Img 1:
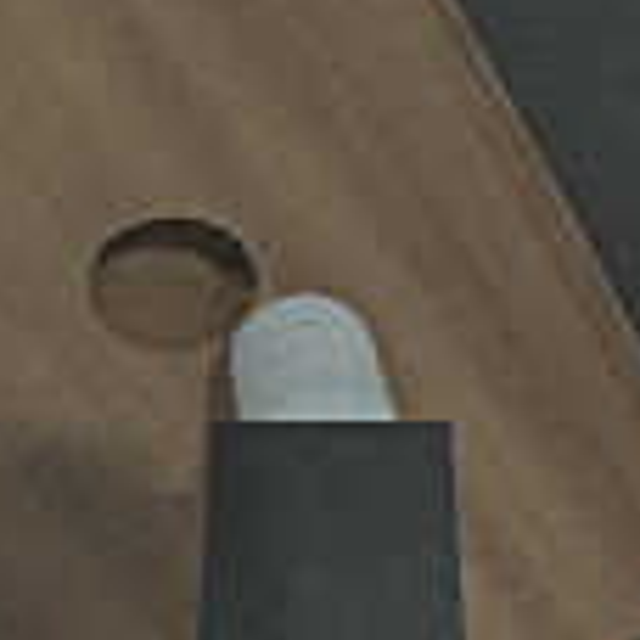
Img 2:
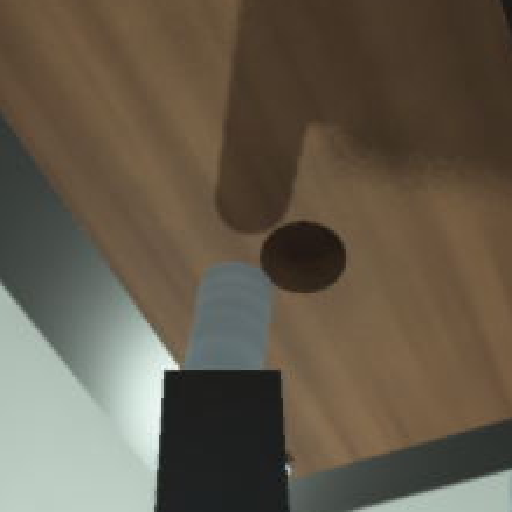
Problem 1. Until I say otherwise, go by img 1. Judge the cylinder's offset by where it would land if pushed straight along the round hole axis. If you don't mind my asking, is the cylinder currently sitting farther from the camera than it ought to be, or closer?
farther
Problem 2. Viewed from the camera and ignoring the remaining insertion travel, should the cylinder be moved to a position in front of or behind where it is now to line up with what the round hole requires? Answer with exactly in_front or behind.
in_front
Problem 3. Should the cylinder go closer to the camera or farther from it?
Closer
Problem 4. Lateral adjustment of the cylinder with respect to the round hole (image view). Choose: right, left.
Left
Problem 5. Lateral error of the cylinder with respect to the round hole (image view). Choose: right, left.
Right
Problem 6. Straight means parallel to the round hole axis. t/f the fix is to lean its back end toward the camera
false
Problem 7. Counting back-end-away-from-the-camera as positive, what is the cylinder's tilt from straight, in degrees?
-10 degrees
